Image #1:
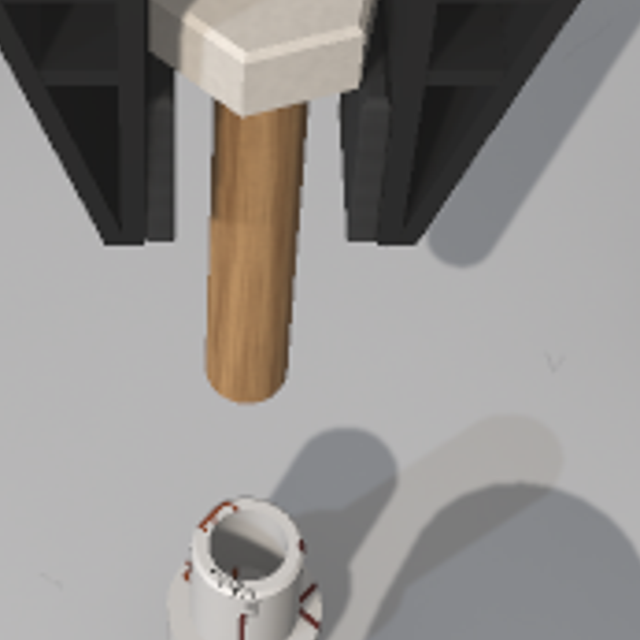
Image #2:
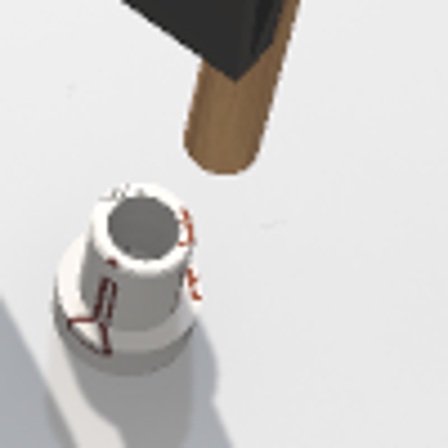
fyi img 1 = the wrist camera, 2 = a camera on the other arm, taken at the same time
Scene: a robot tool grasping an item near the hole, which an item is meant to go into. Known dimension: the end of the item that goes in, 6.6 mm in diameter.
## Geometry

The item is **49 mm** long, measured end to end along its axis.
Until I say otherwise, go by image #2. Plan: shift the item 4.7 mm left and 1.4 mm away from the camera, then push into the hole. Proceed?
Yes. It's already straight, so go ahead.
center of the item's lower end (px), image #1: (246, 368)
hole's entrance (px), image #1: (248, 545)
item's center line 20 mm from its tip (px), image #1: (254, 222)
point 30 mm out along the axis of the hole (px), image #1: (260, 350)
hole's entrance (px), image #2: (143, 227)
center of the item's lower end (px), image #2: (221, 141)
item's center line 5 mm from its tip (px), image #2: (229, 110)
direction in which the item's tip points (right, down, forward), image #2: [-0.05, 0.63, 0.77]
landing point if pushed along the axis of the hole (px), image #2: (190, 254)
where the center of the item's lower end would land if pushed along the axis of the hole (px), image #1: (239, 494)

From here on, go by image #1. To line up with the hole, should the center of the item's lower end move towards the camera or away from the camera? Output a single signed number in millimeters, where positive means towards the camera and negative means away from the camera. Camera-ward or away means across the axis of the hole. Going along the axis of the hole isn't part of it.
4.8

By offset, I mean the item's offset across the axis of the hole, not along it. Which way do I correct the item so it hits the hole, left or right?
right

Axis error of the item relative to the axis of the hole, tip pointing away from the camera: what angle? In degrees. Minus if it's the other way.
1
